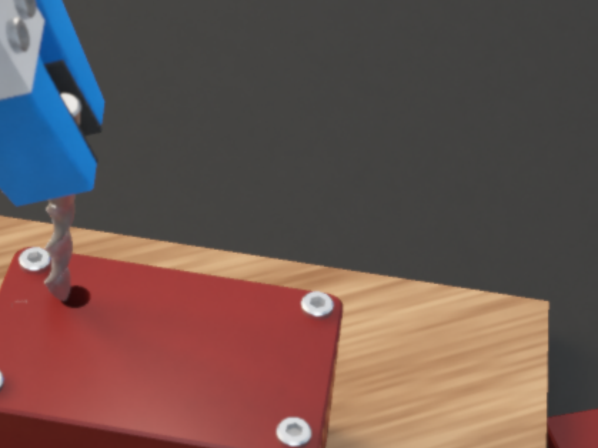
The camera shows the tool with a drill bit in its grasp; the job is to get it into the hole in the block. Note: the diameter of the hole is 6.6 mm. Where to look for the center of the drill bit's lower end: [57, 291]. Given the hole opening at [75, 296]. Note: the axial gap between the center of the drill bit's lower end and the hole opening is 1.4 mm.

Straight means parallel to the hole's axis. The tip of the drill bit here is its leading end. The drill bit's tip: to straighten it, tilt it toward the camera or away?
Toward, by 13°.
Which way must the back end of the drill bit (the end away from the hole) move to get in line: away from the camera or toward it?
Away from the camera
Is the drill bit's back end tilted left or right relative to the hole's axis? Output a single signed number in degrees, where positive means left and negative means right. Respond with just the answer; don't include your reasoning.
-3
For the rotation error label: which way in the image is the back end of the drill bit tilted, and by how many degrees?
Right, 3°
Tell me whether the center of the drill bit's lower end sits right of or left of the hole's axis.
Left
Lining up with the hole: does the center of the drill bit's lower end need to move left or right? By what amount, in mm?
Right, 4 mm
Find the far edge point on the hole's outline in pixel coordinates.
[74, 285]
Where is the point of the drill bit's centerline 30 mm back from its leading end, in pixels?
[60, 214]
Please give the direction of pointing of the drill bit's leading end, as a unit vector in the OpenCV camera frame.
[-0.12, 0.61, 0.78]
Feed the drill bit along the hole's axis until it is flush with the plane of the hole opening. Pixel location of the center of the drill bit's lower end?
[57, 296]
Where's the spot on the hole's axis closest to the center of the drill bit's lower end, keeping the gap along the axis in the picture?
[75, 292]
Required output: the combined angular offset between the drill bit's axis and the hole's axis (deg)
14°
